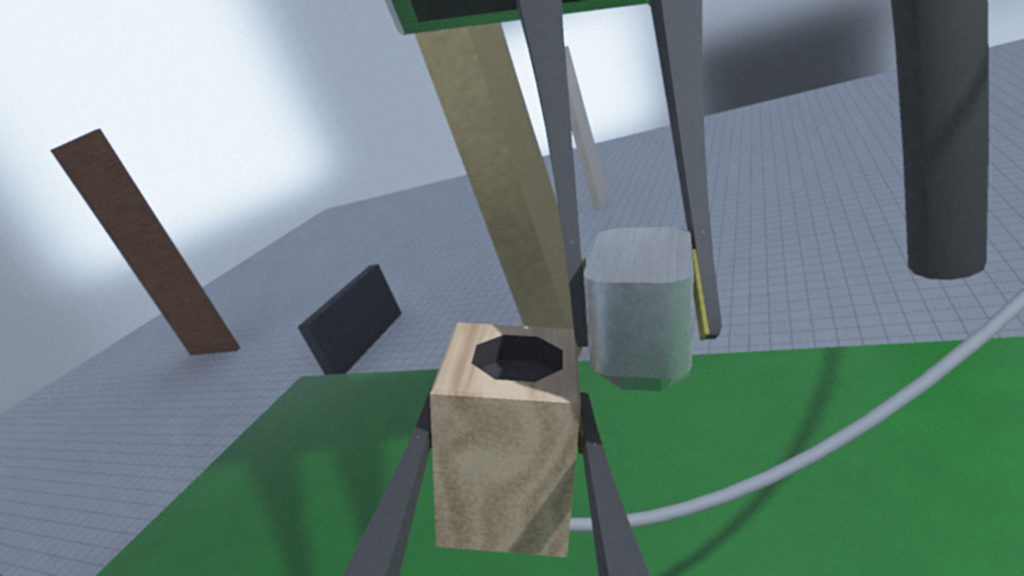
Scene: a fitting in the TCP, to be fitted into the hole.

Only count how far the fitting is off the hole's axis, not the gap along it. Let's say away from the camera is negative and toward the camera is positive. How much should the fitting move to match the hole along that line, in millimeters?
-3.5 mm

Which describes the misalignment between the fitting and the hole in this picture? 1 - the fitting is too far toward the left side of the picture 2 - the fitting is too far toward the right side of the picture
2

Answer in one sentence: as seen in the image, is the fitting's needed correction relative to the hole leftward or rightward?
Its needed correction is leftward.

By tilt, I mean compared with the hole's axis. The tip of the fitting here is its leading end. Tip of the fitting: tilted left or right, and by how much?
Right by 7.7°

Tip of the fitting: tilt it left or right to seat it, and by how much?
Left by 7.7°
